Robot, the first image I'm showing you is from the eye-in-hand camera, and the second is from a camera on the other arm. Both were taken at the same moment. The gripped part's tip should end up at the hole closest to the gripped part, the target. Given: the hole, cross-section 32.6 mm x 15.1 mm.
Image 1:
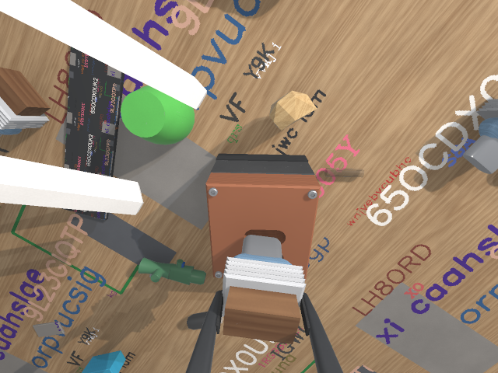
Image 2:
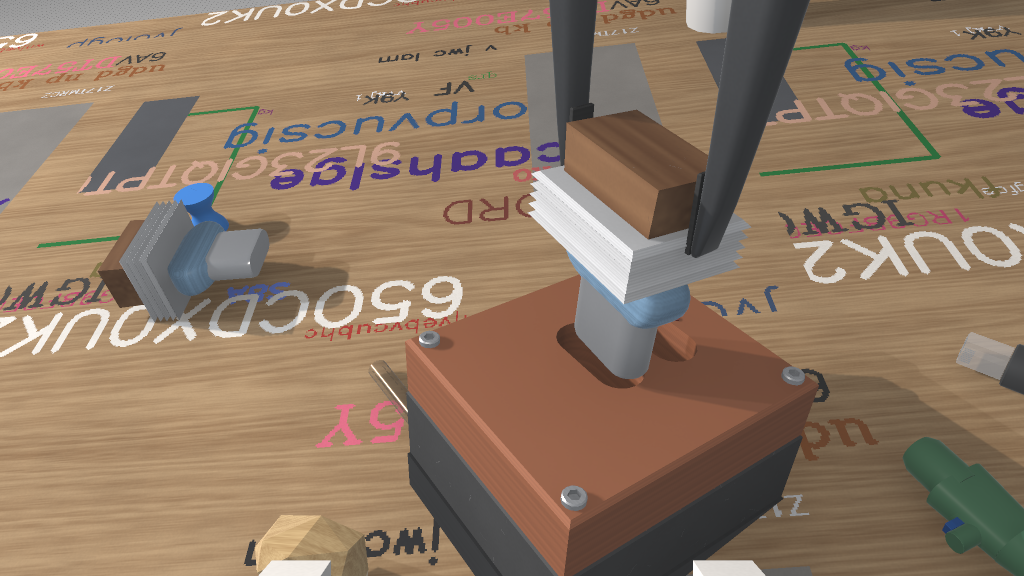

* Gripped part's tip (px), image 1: (262,241)
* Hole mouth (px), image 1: (264,237)
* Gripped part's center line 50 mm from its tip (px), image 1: (260,299)
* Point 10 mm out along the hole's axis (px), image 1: (265,246)
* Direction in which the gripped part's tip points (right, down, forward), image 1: [0.07, -0.43, 0.90]
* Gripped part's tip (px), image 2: (609,348)
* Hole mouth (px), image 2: (599,354)
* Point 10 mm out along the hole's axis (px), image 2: (602,327)
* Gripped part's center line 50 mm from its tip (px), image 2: (636,201)
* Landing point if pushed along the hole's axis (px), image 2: (608,355)
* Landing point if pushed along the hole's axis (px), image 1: (262,239)
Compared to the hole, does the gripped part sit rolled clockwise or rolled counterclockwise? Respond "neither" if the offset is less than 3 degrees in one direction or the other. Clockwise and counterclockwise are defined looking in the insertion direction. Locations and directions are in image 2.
Clockwise
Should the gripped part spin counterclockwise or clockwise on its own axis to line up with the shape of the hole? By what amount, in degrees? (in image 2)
Counterclockwise, 5 degrees
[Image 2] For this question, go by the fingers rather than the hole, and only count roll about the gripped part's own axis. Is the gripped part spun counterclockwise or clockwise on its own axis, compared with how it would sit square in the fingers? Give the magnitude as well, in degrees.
Clockwise, 5 degrees
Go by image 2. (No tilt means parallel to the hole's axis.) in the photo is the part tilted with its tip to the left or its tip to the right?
left
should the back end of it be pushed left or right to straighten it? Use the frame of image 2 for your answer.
left
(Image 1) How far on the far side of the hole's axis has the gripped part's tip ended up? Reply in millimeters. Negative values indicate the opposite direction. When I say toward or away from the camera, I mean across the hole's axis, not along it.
1.8
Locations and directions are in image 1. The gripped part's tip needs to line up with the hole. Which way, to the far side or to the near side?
Near side
